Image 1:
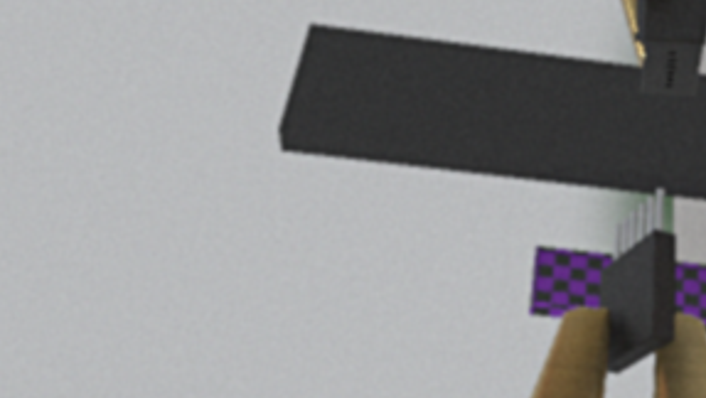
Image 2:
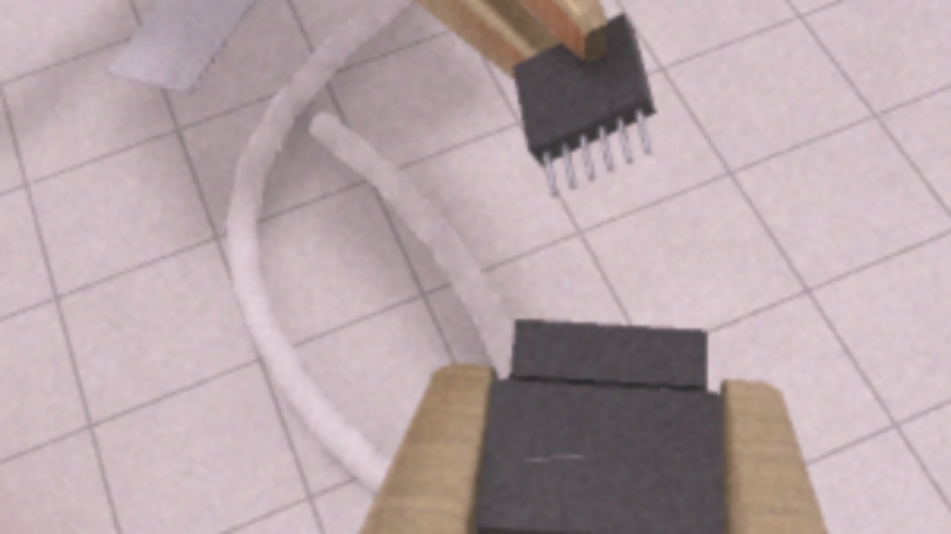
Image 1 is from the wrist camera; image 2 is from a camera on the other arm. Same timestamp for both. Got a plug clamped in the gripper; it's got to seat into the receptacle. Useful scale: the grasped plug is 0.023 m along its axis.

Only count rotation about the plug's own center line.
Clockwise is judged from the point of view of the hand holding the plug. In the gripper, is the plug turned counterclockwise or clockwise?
clockwise
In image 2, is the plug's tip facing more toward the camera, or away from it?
toward
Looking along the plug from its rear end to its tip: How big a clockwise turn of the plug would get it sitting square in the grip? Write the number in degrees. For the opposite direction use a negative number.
-27
